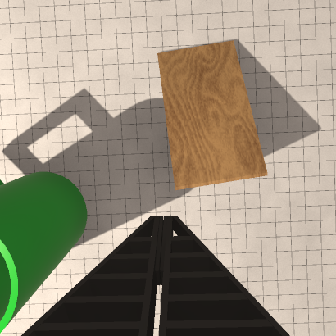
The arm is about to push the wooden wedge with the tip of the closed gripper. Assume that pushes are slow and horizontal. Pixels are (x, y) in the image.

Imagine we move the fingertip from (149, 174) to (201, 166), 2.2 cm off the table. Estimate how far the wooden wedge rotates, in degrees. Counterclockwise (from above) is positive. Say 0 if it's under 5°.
29
